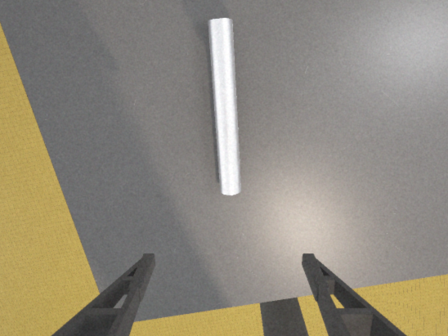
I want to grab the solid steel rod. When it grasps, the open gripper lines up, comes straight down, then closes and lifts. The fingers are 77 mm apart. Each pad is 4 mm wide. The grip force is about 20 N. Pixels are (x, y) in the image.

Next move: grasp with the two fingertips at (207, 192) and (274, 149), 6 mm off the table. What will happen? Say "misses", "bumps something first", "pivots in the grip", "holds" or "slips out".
pivots in the grip
